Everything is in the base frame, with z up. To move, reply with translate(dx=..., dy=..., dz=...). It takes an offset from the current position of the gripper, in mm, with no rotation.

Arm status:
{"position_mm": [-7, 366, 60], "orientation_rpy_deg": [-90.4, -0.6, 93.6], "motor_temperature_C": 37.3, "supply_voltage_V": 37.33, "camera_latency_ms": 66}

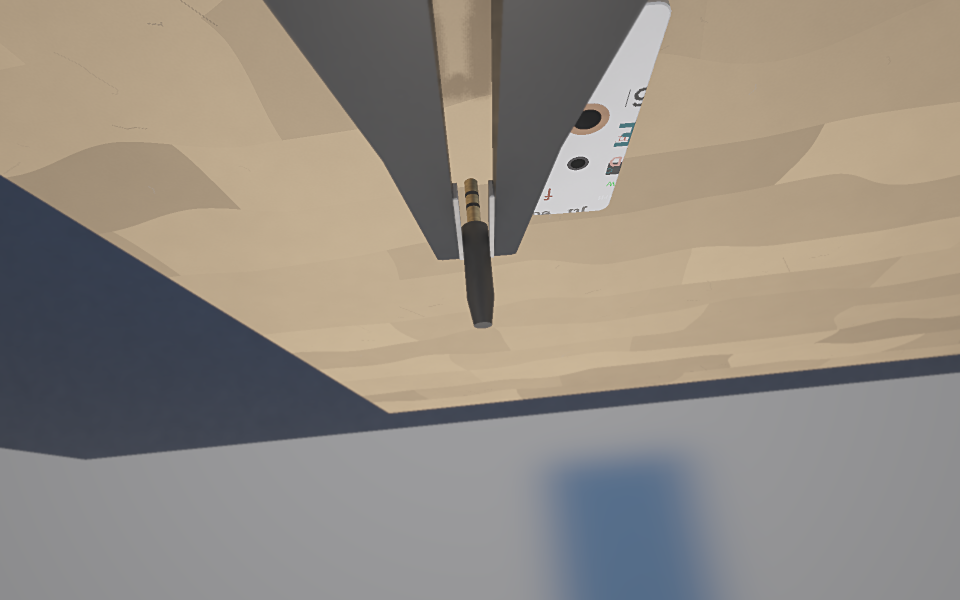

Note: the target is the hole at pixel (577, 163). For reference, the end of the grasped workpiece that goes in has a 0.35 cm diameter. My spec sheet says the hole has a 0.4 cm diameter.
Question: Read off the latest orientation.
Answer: [-90.4, -0.6, 93.6]
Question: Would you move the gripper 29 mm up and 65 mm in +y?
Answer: translate(dx=0, dy=65, dz=29)
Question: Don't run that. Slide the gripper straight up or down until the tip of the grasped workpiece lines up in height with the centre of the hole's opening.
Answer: translate(dx=0, dy=0, dz=-5)
